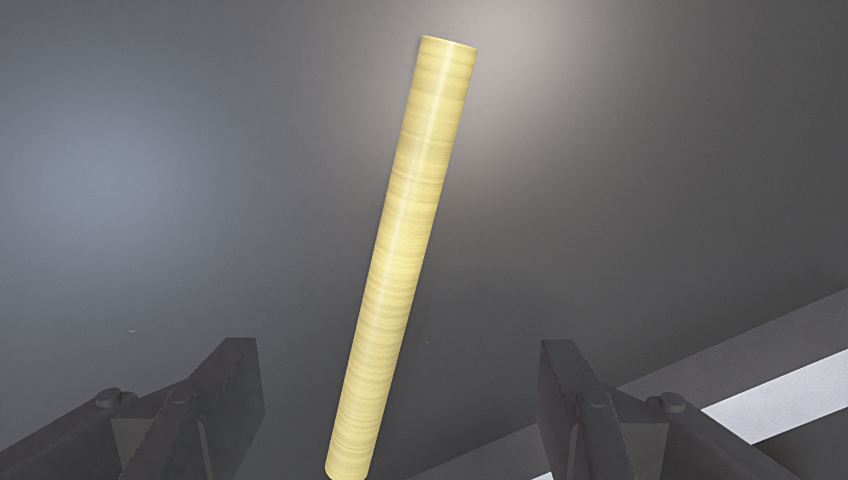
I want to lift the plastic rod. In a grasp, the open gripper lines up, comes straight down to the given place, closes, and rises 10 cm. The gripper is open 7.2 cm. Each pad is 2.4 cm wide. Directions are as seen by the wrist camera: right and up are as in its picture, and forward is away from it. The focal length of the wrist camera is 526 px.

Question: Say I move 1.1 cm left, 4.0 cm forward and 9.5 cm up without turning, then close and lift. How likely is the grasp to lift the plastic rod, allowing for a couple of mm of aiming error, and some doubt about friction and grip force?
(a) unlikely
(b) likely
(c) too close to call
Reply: c

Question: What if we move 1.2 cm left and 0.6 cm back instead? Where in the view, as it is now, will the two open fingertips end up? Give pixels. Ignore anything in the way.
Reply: (206, 384) and (496, 386)

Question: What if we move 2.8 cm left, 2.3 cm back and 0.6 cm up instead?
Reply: (98, 379) and (430, 382)
